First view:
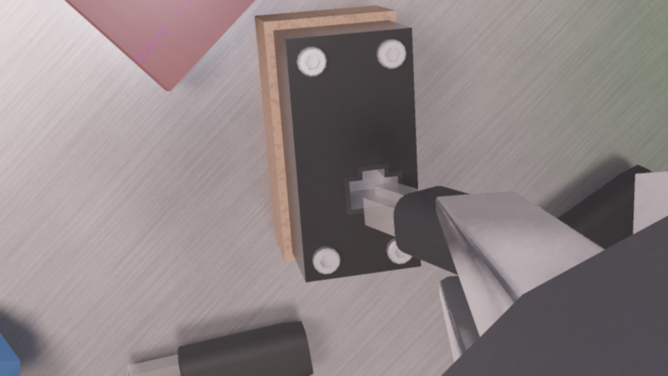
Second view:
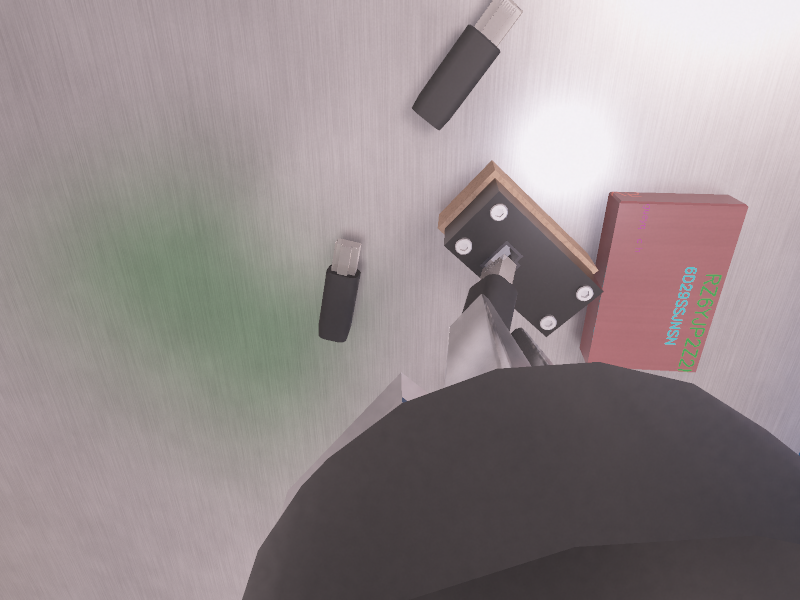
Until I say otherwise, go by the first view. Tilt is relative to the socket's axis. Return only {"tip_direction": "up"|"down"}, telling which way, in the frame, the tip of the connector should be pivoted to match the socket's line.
{"tip_direction": "up"}

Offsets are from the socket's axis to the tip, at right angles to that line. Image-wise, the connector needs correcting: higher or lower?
Higher

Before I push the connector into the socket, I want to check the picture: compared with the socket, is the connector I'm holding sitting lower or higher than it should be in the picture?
lower

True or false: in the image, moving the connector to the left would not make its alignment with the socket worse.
True

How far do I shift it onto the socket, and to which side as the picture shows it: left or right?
0.6 mm to the left

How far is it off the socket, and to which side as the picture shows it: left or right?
0.6 mm to the right

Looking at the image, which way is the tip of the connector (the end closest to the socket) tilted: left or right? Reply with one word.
left

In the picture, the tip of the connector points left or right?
left

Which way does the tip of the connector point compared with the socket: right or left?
Left
